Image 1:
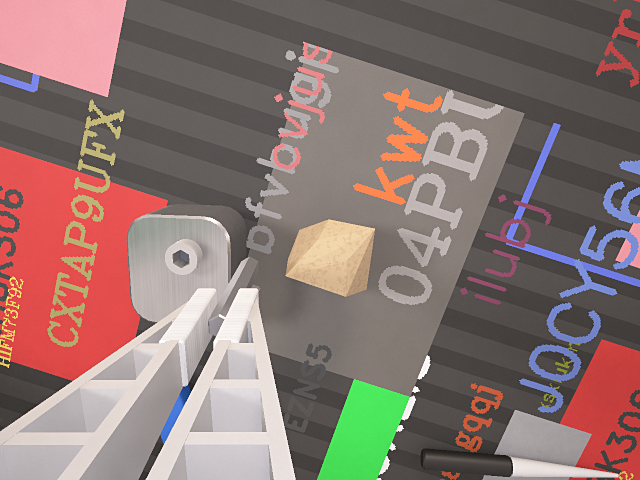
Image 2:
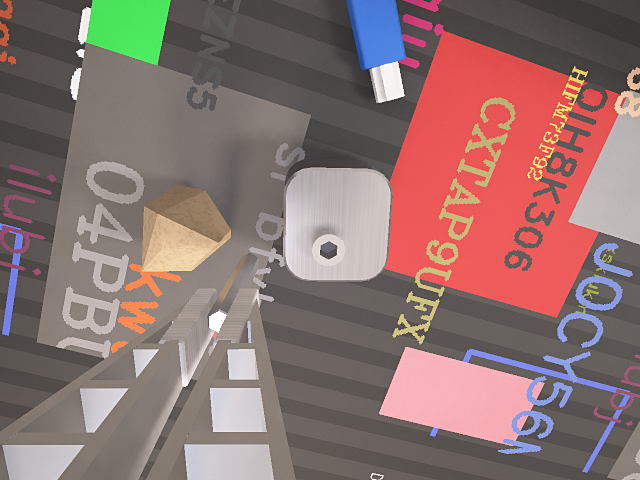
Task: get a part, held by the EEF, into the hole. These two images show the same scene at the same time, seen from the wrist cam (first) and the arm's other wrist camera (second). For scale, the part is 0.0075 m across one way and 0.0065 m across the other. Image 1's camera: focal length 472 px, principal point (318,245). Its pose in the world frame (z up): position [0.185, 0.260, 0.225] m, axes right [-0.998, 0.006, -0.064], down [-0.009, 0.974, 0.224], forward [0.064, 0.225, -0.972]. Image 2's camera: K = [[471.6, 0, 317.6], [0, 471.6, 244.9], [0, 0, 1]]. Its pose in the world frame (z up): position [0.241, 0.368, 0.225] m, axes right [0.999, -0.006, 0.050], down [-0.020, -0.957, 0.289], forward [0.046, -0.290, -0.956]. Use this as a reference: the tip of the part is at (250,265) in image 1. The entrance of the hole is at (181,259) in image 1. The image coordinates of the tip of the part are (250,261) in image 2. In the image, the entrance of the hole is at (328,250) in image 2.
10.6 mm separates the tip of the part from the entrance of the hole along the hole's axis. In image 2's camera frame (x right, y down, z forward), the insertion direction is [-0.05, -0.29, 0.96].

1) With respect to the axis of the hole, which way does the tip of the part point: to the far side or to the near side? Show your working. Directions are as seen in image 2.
Tip at (250,261)
50 mm back along its center line: (224,312)
If it were straight, that would be at (234,318)
The difference has a component of 5.0 px to the near side
At about 3.2 px/mm, that's 5.0 / 3.2 = 1.6 mm
Its tail end leans asin(1.6 / 50) = 2° that way, so its tip points to the far side
So: Far side

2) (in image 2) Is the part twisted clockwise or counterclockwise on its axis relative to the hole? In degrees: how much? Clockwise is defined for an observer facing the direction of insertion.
Counterclockwise, 2°

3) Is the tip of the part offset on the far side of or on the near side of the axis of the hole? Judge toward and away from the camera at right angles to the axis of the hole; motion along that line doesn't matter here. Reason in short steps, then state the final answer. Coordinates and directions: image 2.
Image 2: tip at (250,261), hole at (328,250)
Image 1: tip at (250,265), hole at (181,259)
Let g be the gap along the axis, d the offset away from image 2's camera, and s the offset to the right in image 2
s ≈ -31.2 mm
In image 2 it looks -2.8 mm out along the axis: 0.31 g + 0.92 d + 0.25 s = -2.8
In image 1 it looks -19.1 mm out along the axis: 0.42 g - 0.56 d + 0.72 s = -19.1
Solving: g = 10.5 mm, d = 1.9 mm
So: Far side
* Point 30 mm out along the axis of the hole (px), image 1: (151,280)
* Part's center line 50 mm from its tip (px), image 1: (224,317)
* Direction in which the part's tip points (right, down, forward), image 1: [0.01, -0.26, 0.97]
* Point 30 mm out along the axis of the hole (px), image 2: (334,276)
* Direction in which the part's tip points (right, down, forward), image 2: [0.01, -0.26, 0.97]
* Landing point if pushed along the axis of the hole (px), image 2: (252,253)
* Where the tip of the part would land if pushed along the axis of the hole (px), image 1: (255,258)

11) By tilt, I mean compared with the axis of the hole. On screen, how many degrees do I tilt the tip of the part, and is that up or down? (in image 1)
2°, down

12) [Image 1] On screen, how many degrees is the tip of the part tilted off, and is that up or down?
2°, up

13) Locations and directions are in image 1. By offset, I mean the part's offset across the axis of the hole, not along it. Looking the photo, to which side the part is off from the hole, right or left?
Right
